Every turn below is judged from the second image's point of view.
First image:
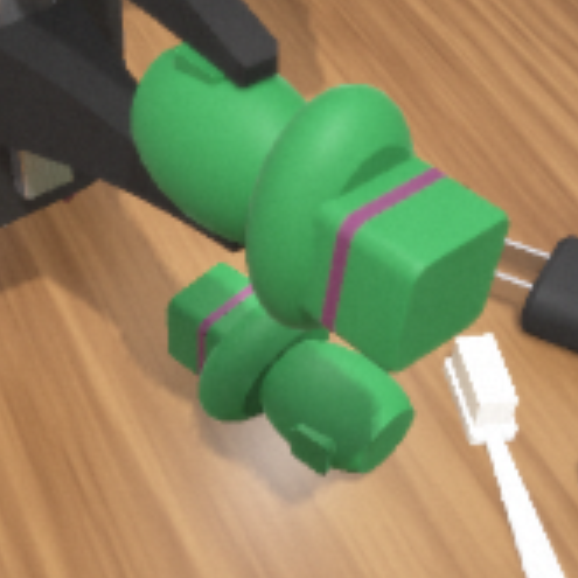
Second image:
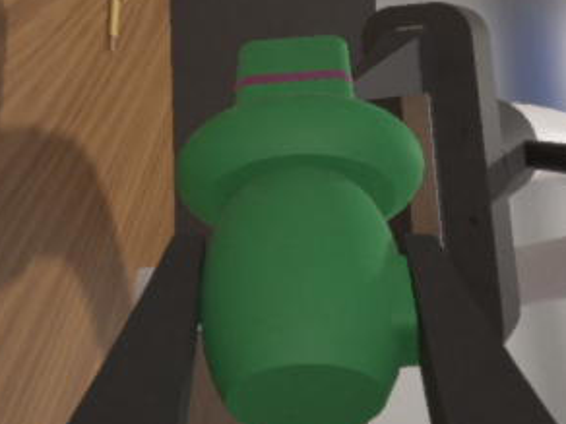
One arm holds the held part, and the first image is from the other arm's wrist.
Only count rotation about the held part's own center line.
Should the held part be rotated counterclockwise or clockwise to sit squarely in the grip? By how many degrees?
clockwise, 5 degrees
